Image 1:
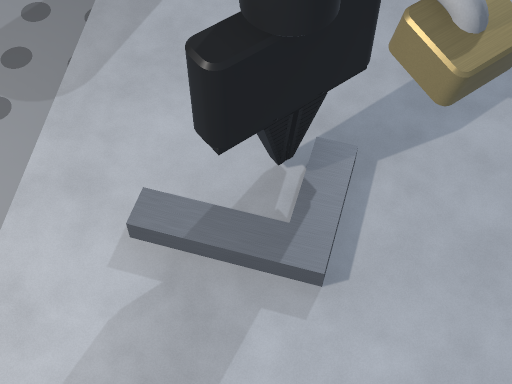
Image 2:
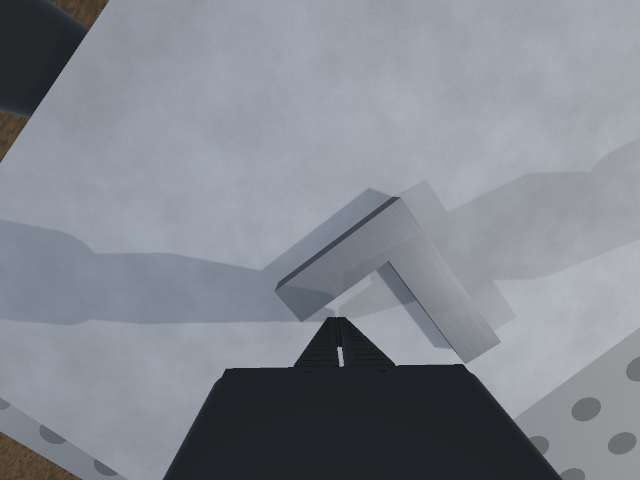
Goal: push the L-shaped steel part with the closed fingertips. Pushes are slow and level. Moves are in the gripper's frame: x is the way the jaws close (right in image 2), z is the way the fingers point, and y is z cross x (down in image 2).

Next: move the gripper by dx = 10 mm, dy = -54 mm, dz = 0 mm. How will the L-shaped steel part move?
It slides, and turns clockwise by about 25° (seen from above).
